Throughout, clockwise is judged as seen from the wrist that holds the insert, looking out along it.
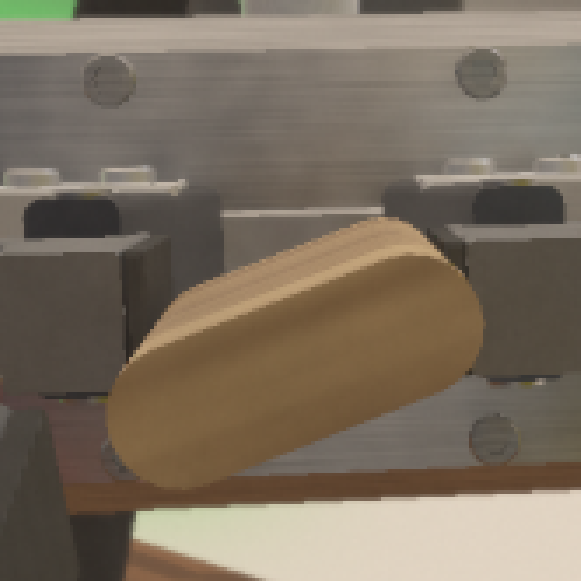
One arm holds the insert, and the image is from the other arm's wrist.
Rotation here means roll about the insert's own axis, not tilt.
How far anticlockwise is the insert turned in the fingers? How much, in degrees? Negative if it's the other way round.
-20
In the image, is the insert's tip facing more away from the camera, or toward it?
toward
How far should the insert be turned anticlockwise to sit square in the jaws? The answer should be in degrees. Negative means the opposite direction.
+20
